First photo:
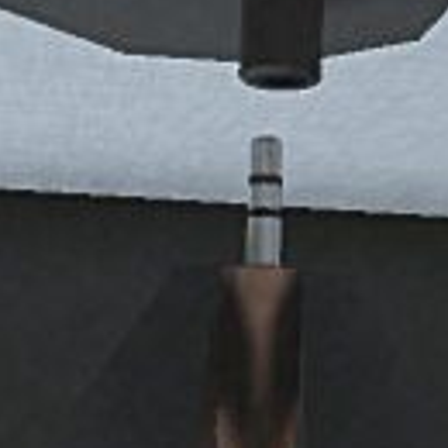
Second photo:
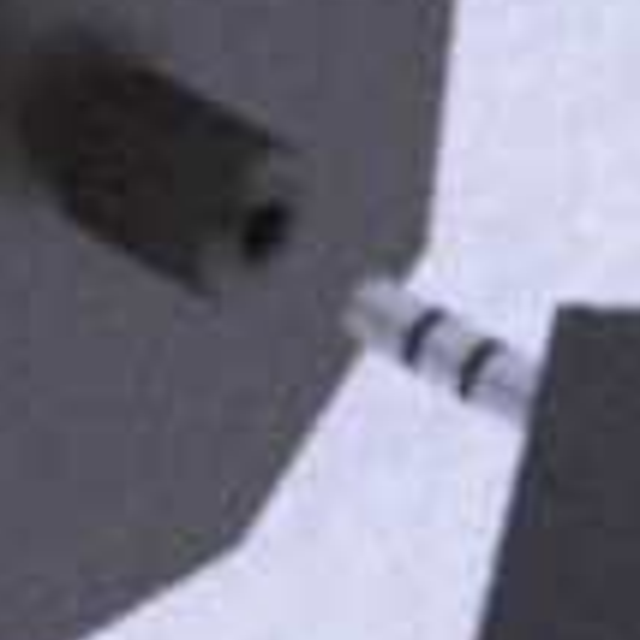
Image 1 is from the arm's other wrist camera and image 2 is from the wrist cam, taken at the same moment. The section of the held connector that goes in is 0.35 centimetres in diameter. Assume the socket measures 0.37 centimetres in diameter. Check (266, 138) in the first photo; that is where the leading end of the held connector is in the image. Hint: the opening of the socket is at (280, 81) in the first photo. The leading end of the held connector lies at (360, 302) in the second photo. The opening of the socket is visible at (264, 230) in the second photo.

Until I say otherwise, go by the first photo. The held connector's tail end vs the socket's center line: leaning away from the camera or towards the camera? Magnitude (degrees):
0 degrees

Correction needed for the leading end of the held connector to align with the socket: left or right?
Right
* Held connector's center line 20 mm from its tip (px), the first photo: (260, 329)
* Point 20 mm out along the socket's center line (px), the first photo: (274, 266)
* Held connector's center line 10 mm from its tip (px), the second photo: (515, 389)
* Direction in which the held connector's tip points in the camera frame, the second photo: [-0.81, -0.45, 0.39]
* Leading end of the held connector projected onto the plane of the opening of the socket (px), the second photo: (265, 249)
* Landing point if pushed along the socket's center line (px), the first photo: (268, 81)
